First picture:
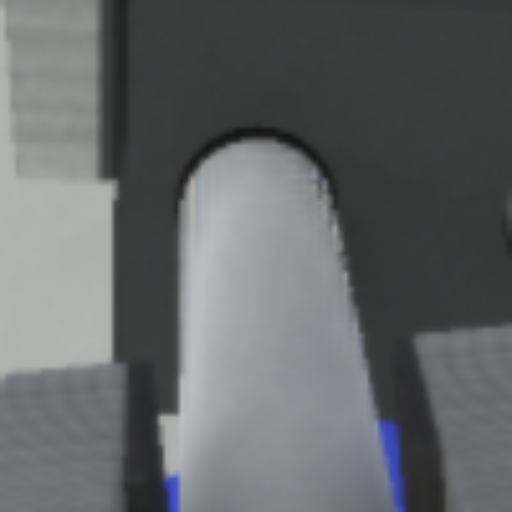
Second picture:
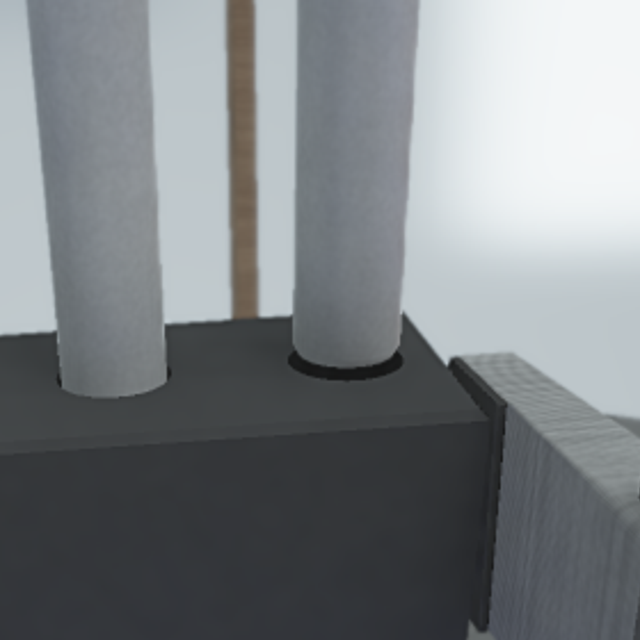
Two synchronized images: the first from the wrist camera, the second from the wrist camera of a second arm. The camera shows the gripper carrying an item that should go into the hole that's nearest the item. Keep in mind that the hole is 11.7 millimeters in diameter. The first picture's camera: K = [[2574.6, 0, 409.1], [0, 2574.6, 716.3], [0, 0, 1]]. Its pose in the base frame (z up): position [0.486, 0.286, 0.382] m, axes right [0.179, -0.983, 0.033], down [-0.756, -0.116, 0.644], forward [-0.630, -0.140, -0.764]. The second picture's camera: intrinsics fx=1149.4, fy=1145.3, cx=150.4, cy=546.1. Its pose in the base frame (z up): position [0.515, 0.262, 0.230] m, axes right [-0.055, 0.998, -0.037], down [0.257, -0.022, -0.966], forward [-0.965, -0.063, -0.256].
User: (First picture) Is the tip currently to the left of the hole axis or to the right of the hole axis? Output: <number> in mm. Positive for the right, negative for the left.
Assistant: 0.0
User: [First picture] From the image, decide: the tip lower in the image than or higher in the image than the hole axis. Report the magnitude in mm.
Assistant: 0.0 mm
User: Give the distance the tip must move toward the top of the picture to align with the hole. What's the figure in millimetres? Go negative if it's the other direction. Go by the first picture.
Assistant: 0.0
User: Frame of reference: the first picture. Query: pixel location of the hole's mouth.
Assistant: (257, 208)
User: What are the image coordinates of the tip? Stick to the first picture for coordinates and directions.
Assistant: (257, 212)
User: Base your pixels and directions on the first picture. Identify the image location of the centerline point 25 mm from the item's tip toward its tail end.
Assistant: (267, 313)
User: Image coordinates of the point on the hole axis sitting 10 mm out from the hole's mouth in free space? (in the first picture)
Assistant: (260, 245)
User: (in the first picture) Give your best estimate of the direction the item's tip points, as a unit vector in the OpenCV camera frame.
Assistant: [-0.08, -0.43, 0.90]
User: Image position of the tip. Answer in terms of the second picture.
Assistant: (345, 350)
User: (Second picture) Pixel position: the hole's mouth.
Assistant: (345, 359)
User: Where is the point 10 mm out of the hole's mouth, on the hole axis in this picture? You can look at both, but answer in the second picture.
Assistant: (348, 263)
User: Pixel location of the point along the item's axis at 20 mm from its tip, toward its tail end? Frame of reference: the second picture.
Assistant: (352, 146)
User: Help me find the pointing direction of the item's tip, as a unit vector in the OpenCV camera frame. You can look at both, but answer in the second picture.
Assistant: [0.05, 0.87, 0.50]
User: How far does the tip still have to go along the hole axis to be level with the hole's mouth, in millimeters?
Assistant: 1.0 mm
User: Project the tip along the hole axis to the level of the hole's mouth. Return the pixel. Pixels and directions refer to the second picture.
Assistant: (345, 359)
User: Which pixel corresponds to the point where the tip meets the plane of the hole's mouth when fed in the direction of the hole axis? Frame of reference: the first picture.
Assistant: (257, 208)
